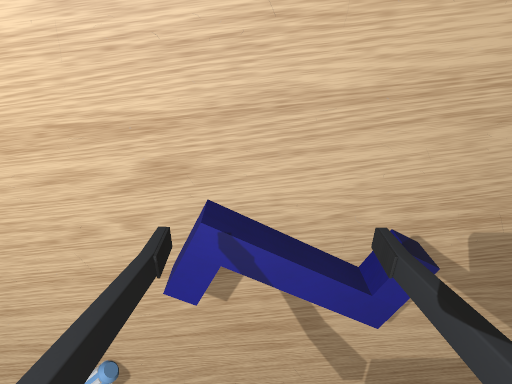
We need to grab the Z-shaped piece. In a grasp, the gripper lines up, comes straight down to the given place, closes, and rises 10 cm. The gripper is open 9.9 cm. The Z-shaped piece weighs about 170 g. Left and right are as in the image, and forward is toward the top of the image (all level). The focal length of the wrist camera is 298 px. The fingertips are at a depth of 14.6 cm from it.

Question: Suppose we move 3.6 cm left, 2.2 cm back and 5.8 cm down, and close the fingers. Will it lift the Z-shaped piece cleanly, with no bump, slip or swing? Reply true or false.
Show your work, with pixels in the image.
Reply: Open fingertips: [144, 215] and [286, 215]
Their height above the table: 1.0 cm
Way in: clear.
The fingers overlap it by 2.1 cm from their tips.
They meet a corner or a slope.
That's too steep for friction to hold.
Answer: false
